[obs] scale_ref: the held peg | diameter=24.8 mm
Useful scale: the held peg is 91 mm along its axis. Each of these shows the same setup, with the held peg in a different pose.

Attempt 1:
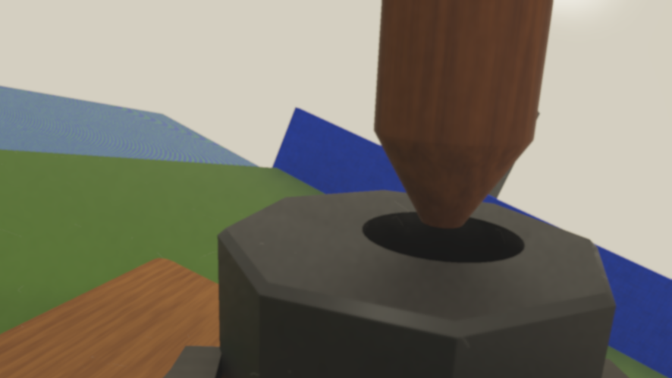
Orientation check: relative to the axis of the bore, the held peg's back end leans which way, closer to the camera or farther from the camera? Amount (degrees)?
0 degrees
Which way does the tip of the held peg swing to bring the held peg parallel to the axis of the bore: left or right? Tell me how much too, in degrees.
0 degrees

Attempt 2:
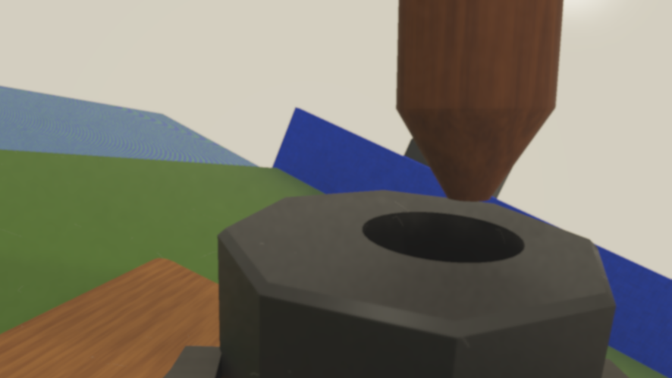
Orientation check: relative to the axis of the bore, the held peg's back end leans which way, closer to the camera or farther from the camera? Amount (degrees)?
5 degrees farther
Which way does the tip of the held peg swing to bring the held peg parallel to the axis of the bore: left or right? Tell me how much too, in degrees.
3 degrees left
